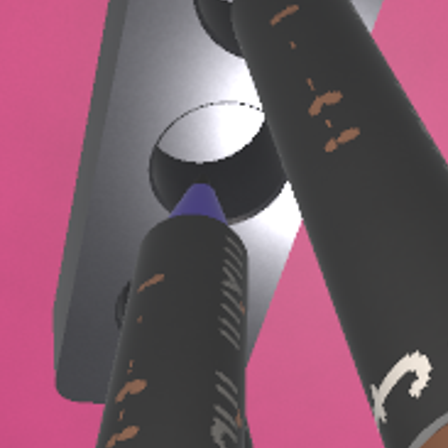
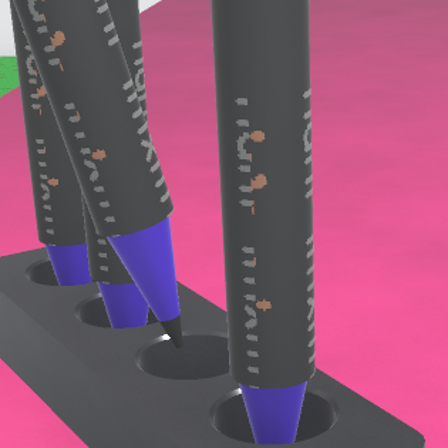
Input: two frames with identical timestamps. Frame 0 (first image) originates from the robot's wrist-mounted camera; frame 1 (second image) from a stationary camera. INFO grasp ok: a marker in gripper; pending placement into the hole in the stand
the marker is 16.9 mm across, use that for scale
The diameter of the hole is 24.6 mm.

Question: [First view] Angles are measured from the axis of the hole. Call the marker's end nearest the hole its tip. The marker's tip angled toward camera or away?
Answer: away
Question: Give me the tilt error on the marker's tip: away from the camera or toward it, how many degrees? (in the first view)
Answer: Away from the camera, 11°
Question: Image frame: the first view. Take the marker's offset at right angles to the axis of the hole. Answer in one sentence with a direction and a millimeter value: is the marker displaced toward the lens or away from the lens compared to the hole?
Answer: It is displaced 1.0 mm toward the lens.
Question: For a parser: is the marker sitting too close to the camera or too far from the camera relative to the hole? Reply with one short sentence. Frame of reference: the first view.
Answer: It is too close to the camera.
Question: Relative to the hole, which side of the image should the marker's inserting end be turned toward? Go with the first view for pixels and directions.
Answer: Left
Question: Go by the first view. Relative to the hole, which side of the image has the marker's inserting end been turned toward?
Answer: Right
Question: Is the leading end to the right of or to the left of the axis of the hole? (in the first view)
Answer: left
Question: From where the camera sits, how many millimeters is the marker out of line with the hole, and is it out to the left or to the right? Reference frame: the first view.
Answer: 3.5 mm, to the left
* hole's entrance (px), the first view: [221, 167]
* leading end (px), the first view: [203, 177]
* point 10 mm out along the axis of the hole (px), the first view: [229, 199]
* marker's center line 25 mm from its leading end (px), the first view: [195, 245]
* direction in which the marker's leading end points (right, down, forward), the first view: [0.07, -0.57, 0.82]
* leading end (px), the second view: [179, 346]
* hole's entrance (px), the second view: [193, 353]
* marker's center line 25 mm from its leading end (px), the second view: [144, 244]
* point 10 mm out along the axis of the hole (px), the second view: [190, 312]
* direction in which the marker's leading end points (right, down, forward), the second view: [0.27, 0.87, 0.41]
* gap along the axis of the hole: 3.1 mm
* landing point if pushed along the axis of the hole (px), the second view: [180, 359]
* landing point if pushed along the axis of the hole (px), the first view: [200, 168]
